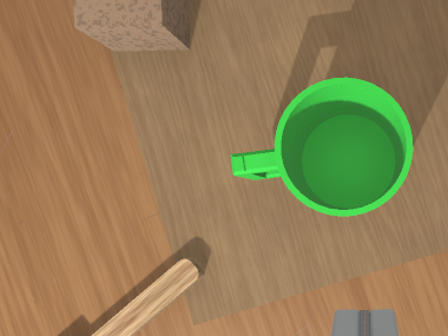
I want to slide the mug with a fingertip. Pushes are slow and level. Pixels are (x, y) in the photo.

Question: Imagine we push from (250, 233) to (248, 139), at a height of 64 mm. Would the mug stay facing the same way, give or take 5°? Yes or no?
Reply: No
